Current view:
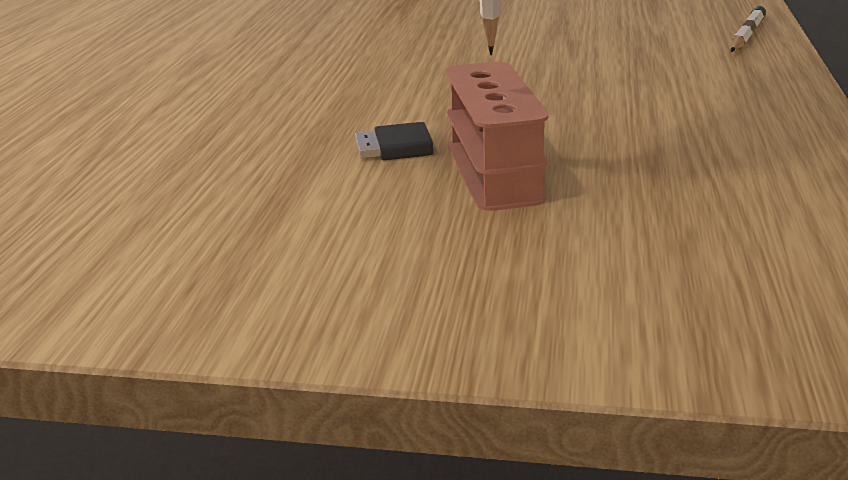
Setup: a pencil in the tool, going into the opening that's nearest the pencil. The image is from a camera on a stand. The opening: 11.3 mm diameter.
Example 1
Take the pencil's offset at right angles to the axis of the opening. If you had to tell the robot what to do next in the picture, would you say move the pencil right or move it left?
I'd say move it right.
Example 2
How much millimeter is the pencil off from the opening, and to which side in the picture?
2.5 mm to the left
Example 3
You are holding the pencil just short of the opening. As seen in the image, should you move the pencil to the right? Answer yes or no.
Yes
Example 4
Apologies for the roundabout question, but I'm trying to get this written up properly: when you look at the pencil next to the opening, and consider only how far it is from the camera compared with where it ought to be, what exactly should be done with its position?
Move it closer to the camera
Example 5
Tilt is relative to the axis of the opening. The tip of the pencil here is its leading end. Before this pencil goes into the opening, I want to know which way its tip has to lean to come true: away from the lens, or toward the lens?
Toward the lens
